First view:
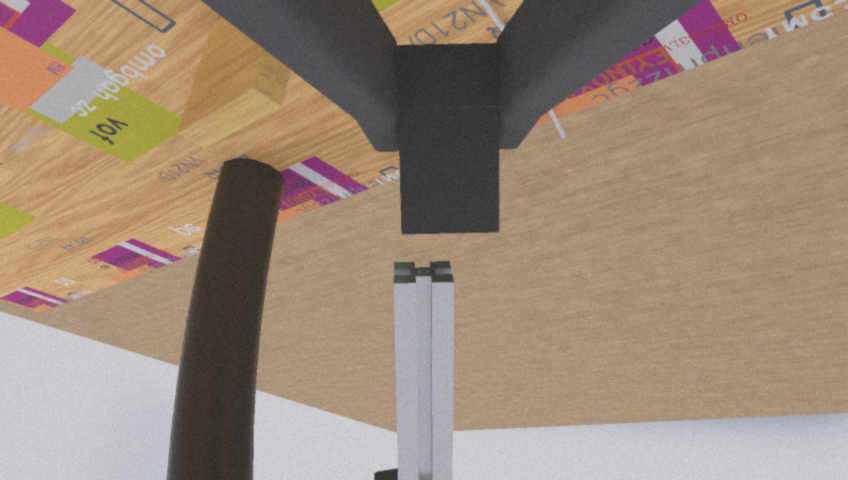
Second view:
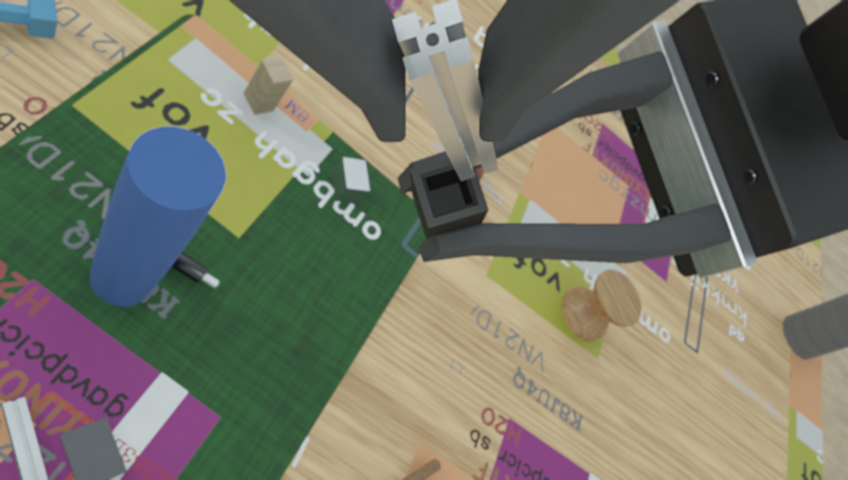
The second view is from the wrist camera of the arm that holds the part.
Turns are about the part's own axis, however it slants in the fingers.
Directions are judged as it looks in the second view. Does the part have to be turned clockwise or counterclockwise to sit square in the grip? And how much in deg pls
clockwise, 15 degrees
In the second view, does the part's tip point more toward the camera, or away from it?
away
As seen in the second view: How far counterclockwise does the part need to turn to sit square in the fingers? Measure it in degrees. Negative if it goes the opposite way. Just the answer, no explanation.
-15
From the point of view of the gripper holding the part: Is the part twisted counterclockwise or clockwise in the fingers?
counterclockwise
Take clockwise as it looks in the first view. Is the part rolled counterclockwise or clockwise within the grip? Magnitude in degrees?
clockwise, 15 degrees
